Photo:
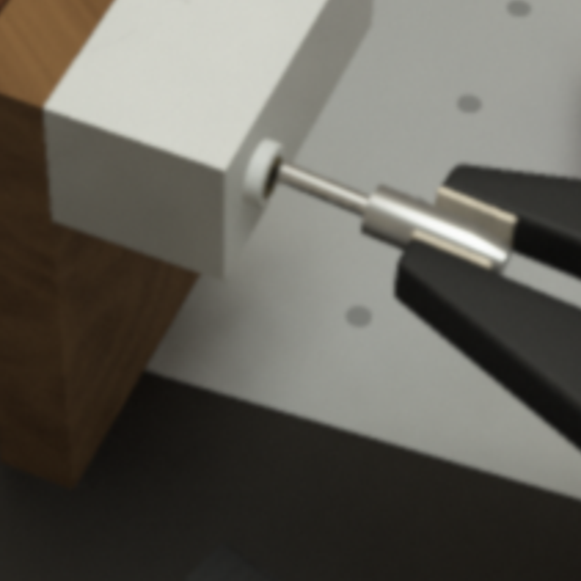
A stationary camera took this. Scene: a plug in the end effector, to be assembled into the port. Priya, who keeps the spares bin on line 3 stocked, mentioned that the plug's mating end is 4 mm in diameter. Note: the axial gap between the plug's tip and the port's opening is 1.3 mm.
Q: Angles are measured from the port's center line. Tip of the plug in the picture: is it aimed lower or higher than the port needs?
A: higher
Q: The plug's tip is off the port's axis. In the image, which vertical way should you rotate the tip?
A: Down
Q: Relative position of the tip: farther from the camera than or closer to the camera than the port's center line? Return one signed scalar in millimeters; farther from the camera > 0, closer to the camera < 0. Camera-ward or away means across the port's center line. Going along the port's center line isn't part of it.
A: -1.9
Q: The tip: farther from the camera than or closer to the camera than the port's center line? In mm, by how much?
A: 1.9 mm closer
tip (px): [279, 170]
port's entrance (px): [272, 177]
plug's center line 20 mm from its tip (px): [381, 213]
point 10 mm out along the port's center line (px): [324, 195]
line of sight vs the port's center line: 76°
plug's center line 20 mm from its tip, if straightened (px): [384, 206]
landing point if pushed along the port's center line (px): [272, 168]
